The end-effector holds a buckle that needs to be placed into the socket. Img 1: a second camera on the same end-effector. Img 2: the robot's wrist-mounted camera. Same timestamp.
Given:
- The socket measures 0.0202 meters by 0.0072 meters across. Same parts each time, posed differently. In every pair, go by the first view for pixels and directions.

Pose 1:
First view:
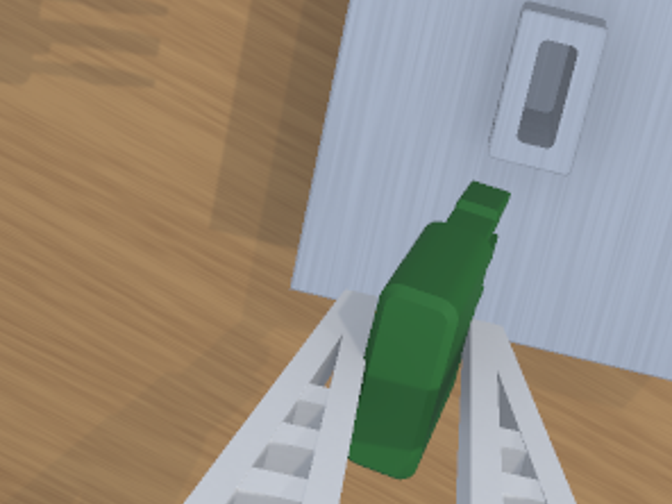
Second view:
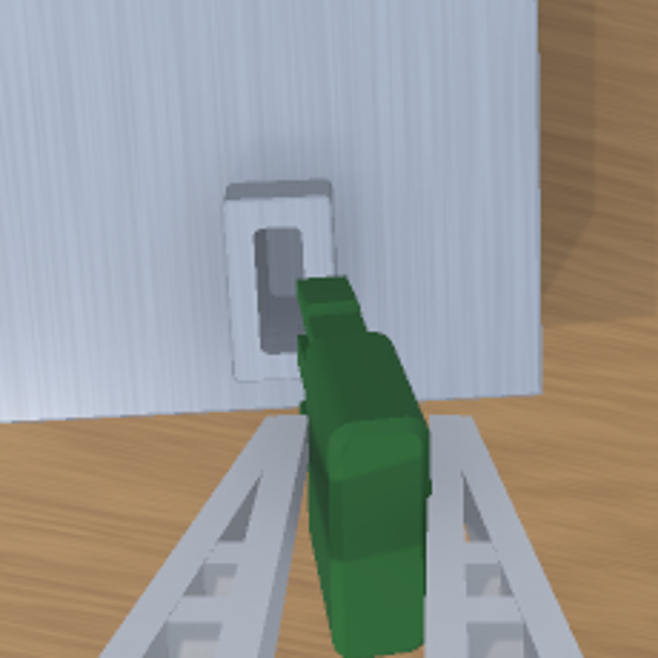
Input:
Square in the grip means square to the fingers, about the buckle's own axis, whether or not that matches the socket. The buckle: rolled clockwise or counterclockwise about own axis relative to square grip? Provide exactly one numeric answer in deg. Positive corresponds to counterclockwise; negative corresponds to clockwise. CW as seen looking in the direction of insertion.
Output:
0
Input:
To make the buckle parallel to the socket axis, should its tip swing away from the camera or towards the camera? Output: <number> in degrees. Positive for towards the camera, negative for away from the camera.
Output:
1
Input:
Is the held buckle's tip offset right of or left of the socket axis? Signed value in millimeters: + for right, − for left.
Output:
-9.7
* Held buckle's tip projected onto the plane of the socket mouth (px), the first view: x=491, y=140
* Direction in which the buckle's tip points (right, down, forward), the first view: [0.21, -0.20, 0.96]

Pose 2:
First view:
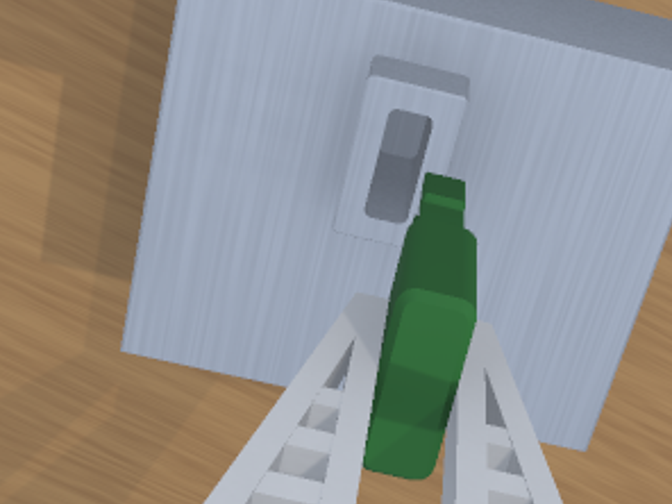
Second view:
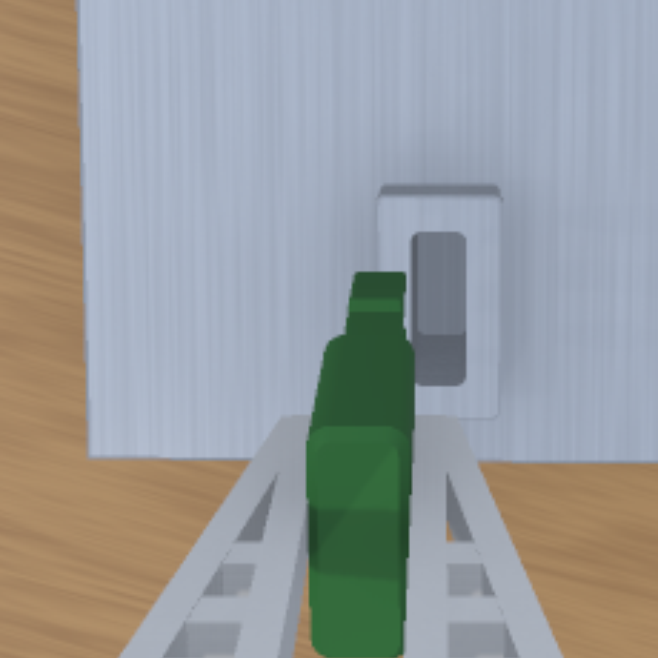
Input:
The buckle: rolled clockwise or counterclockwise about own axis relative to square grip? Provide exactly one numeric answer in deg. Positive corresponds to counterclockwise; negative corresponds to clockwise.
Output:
0
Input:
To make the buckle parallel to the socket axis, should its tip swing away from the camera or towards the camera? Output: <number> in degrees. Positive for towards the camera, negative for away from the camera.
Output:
8
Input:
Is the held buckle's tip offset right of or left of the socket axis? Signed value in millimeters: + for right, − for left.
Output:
6.4
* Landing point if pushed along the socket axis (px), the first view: x=437, y=179
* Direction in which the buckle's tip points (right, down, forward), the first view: [0.00, -0.23, 0.97]
